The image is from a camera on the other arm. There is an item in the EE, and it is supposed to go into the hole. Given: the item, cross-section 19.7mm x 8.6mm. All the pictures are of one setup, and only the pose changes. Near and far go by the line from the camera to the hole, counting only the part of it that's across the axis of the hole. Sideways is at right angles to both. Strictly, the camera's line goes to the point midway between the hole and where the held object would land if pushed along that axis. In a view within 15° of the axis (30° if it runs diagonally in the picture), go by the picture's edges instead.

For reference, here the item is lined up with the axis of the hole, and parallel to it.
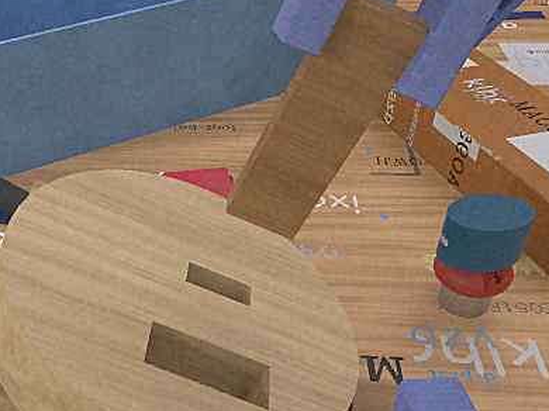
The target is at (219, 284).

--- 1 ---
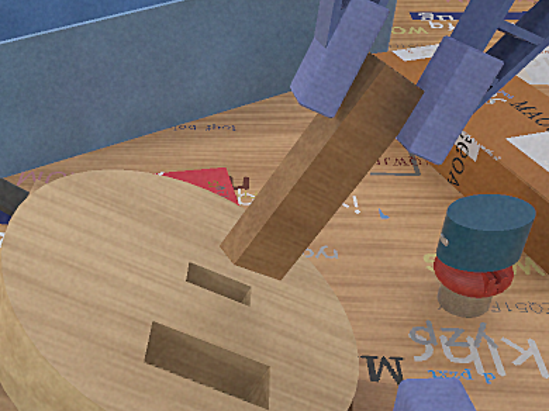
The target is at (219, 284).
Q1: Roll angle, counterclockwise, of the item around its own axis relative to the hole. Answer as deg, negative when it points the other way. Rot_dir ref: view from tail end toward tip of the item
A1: 30
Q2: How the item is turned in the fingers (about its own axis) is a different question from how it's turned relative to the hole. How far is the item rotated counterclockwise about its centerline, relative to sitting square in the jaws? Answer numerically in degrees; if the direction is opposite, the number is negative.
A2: 31
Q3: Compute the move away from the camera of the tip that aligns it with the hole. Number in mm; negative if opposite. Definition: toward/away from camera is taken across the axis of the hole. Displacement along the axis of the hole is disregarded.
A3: 2.6
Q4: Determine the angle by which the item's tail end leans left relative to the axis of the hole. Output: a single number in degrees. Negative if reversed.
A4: -5
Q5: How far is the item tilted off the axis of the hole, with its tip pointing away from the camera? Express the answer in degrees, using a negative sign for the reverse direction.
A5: -18
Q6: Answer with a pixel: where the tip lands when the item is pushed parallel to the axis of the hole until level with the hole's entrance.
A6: (229, 296)
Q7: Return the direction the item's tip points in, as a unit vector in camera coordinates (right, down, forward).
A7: [-0.53, 0.74, 0.41]

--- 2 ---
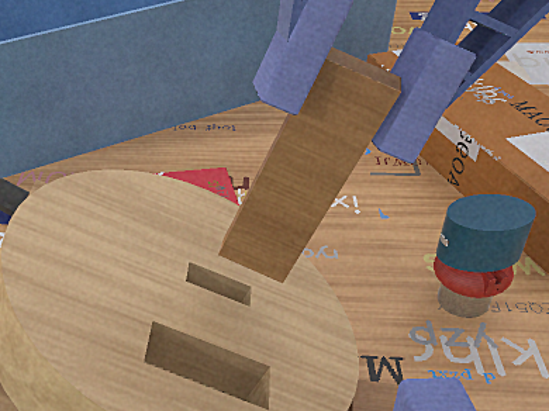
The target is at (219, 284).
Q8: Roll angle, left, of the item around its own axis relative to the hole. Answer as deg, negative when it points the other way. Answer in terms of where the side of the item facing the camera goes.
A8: 7
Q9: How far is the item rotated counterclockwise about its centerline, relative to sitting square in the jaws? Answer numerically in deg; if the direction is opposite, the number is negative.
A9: -8
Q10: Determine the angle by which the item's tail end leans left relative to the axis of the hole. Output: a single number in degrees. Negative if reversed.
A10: 2
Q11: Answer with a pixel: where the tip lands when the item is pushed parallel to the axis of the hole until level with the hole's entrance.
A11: (233, 291)
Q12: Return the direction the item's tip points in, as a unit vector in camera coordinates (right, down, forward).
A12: [-0.30, 0.68, 0.66]

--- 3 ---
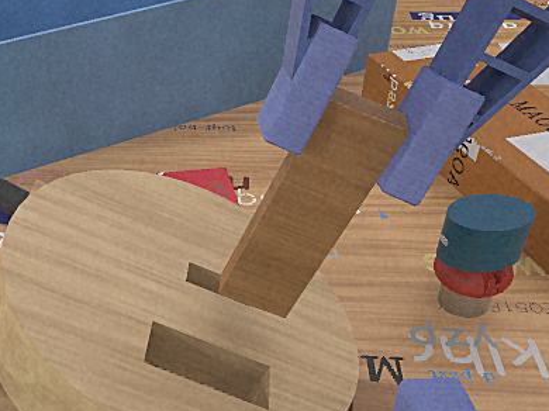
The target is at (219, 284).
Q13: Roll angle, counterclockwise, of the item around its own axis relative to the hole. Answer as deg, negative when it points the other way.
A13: 1
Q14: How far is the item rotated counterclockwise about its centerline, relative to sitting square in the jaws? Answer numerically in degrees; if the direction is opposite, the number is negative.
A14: 1
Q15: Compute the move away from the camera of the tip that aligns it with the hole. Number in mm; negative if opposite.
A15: 8.7
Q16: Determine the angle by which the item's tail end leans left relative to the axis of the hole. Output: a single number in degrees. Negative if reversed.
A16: 2
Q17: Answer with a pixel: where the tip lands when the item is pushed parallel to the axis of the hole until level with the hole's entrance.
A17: (238, 317)
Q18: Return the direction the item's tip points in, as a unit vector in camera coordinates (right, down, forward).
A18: [-0.31, 0.68, 0.66]

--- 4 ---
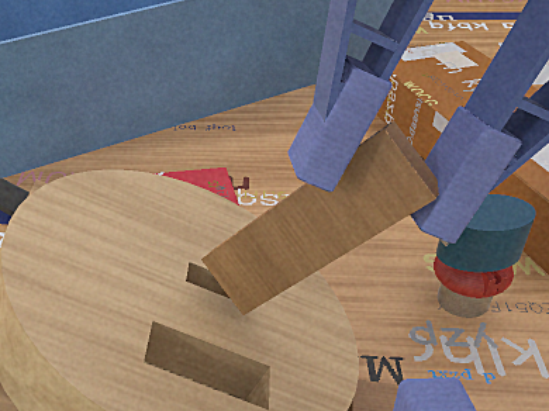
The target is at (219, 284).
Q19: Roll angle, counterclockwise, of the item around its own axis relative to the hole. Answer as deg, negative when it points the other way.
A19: -24
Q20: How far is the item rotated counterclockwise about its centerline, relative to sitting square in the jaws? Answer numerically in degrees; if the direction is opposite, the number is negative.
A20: -26
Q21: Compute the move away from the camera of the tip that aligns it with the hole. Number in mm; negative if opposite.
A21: 5.3
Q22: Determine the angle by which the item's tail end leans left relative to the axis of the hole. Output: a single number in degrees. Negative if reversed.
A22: -21
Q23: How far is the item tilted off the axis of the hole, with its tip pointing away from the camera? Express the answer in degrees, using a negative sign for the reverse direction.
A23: 1
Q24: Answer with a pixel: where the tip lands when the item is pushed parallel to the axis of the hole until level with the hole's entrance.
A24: (218, 296)
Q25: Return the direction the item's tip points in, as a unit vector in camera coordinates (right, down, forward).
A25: [-0.61, 0.44, 0.66]

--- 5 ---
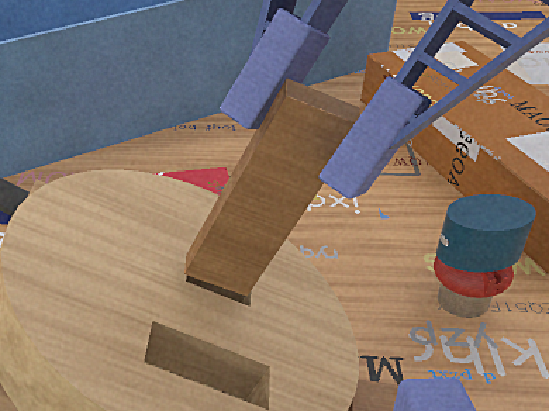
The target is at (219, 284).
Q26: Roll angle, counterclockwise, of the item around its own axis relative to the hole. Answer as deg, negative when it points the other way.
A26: 4
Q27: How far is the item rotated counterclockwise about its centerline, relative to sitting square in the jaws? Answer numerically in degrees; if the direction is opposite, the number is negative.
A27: 31
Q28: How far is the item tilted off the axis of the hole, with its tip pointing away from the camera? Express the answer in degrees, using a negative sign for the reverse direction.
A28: 2
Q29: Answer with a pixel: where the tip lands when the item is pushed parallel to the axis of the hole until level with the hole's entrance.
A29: (212, 281)
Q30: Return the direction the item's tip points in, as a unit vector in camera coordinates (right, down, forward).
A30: [-0.33, 0.64, 0.69]

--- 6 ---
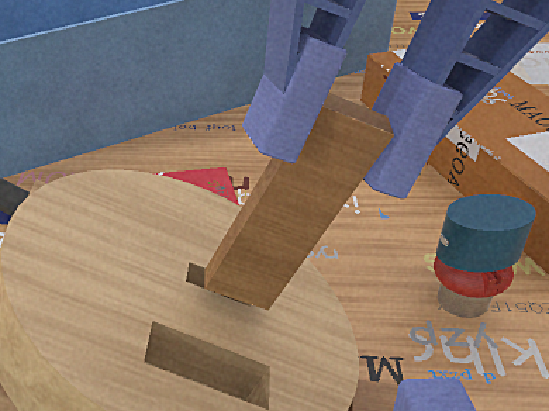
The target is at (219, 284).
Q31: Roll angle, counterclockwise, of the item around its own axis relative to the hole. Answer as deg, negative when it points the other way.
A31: 5
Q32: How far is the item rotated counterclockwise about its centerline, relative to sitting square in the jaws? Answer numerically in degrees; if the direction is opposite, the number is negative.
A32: -5
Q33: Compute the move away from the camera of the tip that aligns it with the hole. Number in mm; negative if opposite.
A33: 4.3
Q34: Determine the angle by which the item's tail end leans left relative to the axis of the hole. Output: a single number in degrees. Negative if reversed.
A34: -1
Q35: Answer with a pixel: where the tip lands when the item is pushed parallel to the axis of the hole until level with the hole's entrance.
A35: (229, 300)
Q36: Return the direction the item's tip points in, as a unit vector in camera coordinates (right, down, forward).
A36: [-0.35, 0.66, 0.66]

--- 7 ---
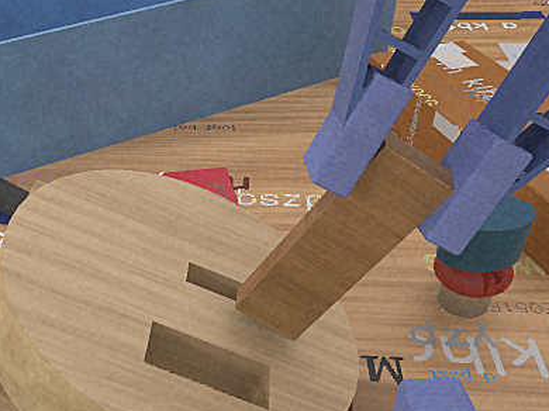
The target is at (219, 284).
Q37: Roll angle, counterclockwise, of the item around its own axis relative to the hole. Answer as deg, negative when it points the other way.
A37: -3
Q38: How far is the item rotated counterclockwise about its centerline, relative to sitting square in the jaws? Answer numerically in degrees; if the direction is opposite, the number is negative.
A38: 0
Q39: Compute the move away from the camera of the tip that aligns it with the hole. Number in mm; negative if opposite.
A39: 5.8
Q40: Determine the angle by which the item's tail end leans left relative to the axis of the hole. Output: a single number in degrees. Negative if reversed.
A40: -8
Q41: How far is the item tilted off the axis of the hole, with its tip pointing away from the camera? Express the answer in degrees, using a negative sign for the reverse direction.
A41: 0
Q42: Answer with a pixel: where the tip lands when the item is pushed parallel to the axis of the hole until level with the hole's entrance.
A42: (259, 323)
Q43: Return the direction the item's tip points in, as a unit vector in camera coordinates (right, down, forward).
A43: [-0.45, 0.59, 0.67]
